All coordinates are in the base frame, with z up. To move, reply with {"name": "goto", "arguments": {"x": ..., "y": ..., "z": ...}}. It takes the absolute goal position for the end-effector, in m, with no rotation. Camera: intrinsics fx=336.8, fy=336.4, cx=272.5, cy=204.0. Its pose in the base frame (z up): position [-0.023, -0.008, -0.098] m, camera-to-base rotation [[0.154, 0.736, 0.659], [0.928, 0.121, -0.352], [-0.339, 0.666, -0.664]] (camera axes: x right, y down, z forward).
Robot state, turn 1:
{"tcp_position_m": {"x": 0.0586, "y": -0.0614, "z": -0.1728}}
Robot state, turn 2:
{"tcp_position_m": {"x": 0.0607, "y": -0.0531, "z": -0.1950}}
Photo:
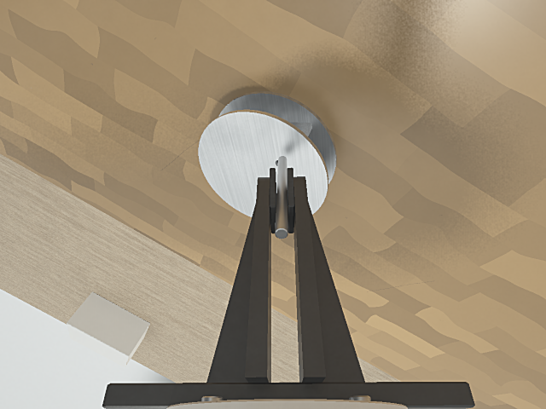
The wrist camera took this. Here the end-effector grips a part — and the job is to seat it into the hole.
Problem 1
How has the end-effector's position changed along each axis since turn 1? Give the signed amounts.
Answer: {"x": 0.0021, "y": 0.0083, "z": -0.0222}
